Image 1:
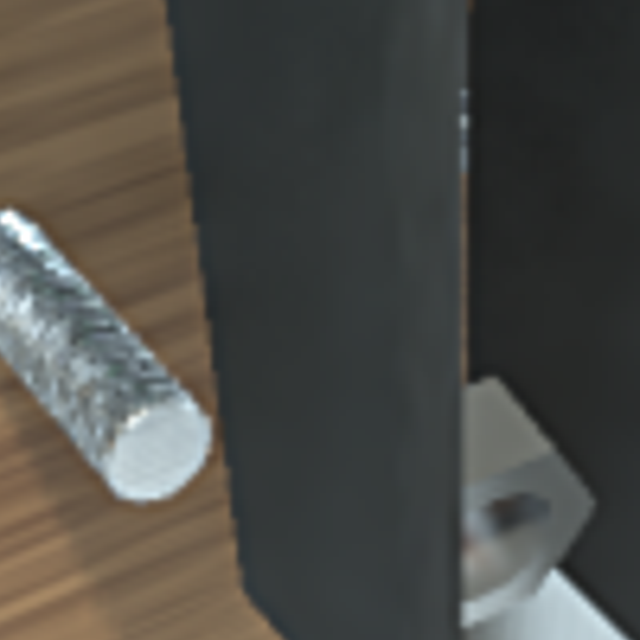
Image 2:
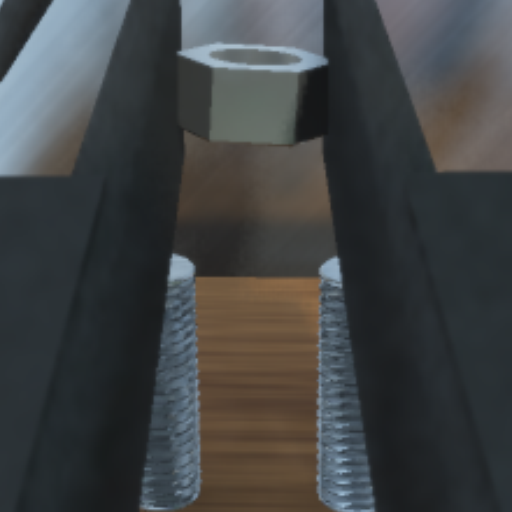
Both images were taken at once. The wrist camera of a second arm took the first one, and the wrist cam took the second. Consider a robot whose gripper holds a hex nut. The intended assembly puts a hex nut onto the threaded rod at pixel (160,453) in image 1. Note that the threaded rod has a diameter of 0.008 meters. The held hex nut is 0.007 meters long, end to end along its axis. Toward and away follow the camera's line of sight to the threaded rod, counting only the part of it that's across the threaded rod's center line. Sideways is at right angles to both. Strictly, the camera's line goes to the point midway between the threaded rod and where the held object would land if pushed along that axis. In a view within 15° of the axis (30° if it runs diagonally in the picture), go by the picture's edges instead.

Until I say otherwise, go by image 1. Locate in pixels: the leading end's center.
[431, 473]
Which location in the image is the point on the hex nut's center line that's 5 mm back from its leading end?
[474, 529]
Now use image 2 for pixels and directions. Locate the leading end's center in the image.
[251, 129]
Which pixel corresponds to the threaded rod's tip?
[358, 269]
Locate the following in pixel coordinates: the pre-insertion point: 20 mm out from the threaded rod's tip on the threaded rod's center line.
[361, 73]
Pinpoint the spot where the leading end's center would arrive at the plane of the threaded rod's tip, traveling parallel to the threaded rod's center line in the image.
[252, 290]
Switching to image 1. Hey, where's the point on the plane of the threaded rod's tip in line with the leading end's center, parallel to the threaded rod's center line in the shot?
[292, 333]
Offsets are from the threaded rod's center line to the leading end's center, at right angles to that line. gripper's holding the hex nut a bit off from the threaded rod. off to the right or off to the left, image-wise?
to the right
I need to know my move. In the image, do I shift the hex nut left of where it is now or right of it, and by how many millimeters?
Left of it, 11.5 mm
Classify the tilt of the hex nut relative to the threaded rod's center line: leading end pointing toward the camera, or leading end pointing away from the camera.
toward
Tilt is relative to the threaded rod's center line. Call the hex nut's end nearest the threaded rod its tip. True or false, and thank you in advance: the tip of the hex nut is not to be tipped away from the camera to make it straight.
False
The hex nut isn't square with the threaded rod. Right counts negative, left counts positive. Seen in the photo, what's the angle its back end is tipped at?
6.0°
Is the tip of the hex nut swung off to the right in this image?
Yes.
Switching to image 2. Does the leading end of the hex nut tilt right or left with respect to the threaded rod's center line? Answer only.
left
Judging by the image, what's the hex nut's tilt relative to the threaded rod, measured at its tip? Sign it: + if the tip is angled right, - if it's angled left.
-3.6°
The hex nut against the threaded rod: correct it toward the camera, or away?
away
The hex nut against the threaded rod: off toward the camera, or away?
toward the camera
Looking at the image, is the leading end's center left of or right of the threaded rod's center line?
left
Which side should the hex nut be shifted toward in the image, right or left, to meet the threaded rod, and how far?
Right, 10.2 mm
